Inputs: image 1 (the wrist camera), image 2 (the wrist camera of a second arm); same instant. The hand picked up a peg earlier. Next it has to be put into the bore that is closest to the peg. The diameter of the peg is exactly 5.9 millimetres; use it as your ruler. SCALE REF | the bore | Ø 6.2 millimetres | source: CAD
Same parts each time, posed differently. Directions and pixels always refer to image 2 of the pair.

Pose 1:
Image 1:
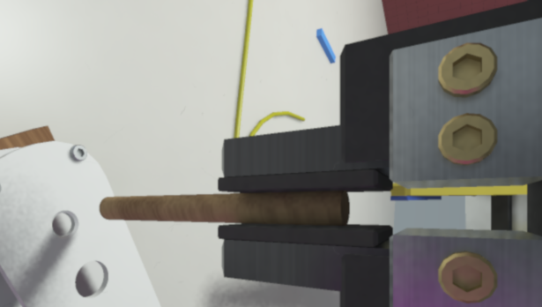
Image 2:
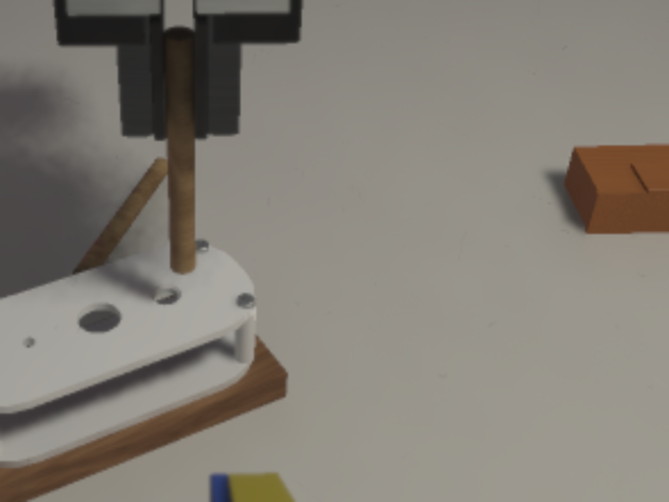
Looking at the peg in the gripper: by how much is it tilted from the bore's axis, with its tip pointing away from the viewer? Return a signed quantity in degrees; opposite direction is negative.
0

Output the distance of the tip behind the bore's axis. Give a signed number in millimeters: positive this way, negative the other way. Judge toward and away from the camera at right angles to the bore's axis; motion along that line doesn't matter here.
-4

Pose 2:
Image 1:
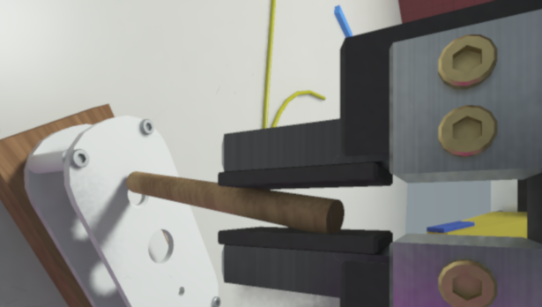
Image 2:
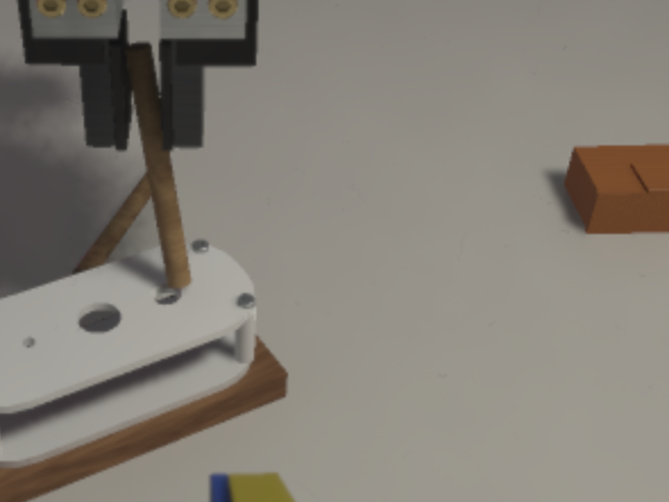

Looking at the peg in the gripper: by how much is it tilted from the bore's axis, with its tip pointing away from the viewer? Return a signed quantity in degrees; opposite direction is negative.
-11

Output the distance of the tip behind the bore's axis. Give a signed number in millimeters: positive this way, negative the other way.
2
